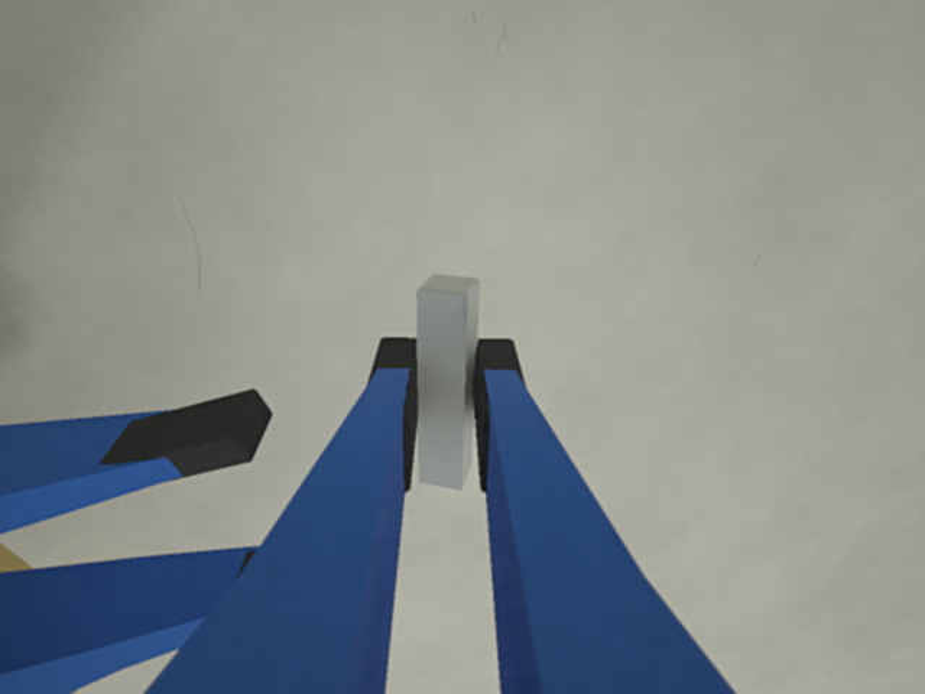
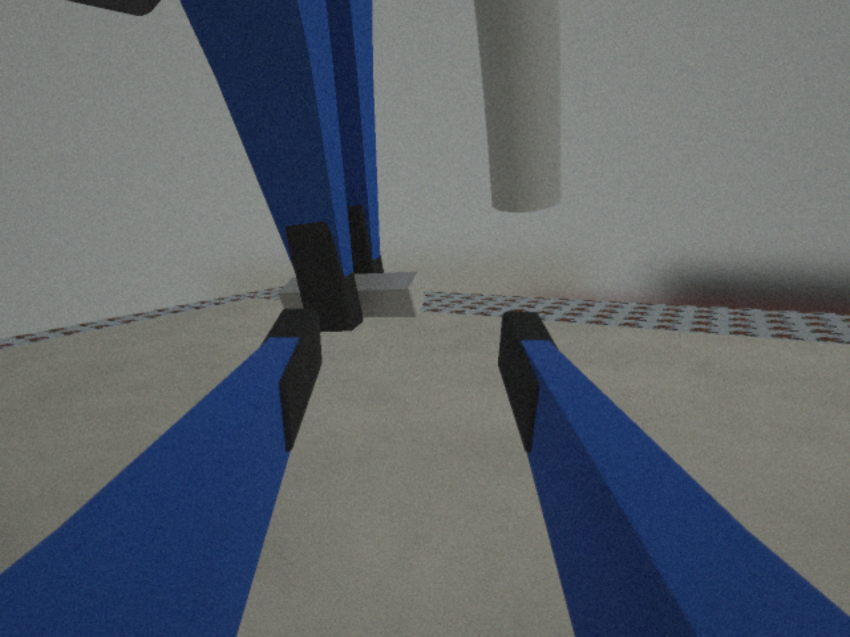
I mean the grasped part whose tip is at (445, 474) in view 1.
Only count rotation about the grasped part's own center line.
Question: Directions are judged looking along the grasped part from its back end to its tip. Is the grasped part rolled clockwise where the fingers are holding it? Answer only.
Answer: Yes
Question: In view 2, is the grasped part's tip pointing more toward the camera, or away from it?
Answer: Toward
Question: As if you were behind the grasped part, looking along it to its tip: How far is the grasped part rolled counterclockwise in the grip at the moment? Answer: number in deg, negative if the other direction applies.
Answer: -16
